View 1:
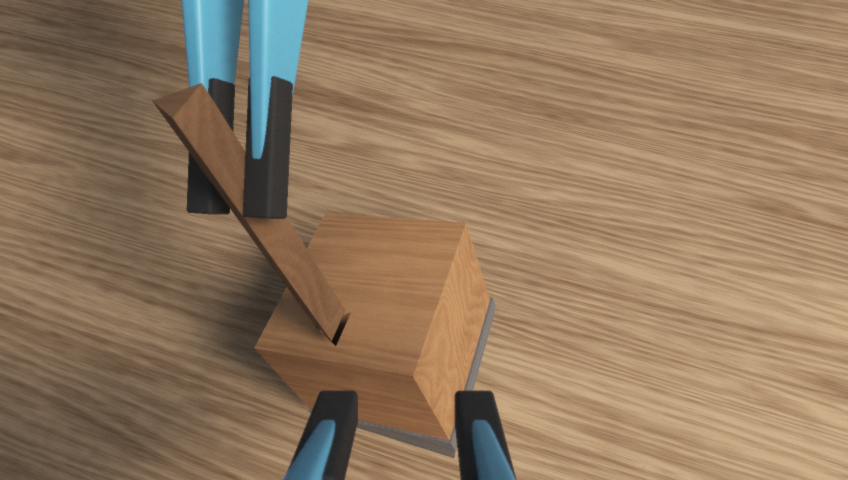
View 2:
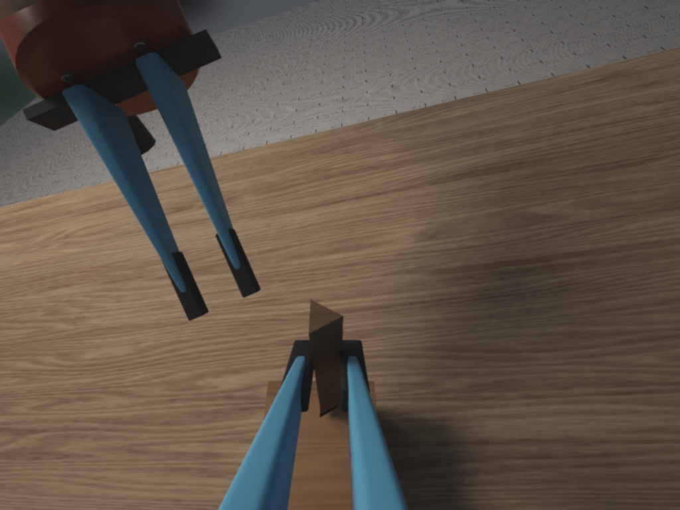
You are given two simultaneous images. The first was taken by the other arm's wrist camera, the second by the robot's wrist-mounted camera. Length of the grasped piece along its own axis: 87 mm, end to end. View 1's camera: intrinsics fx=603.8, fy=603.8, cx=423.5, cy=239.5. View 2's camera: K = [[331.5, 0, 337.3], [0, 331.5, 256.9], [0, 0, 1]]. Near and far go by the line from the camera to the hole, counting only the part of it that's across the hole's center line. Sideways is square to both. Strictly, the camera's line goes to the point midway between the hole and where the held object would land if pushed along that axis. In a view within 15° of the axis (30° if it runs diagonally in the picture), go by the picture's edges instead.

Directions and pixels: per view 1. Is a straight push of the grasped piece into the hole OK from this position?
Yes. It's lined up and straight, so slide it straight in.
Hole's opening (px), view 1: (333, 327)
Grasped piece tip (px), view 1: (329, 323)
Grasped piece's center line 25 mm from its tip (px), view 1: (297, 276)
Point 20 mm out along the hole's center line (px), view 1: (308, 291)
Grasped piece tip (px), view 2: (328, 402)
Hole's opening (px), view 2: (327, 404)
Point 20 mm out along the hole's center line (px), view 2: (326, 391)
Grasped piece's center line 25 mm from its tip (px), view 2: (326, 385)
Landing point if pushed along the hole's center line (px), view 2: (328, 403)
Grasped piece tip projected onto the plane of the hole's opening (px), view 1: (332, 328)
